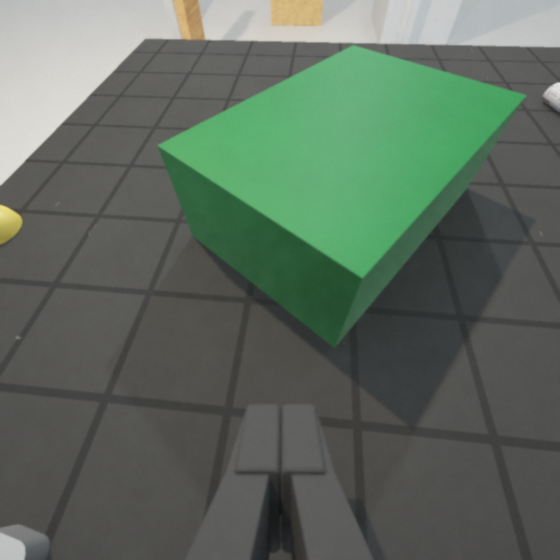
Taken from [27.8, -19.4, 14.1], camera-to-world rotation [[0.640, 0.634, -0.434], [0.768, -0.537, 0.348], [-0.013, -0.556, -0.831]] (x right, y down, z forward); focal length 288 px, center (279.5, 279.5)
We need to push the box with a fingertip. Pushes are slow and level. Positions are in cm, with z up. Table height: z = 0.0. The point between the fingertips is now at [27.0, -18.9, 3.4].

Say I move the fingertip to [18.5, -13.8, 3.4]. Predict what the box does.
It slides, and turns clockwise by about 15° (seen from above).
